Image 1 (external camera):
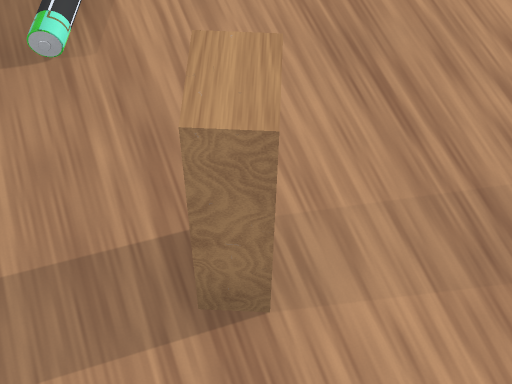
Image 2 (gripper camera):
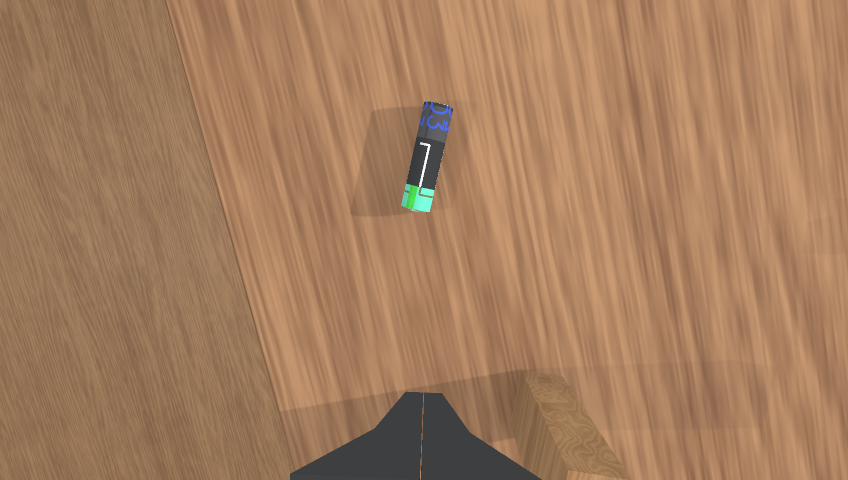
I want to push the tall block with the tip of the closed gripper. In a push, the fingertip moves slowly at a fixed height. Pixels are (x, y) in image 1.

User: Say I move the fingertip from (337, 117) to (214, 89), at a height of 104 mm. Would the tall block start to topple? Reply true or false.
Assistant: true
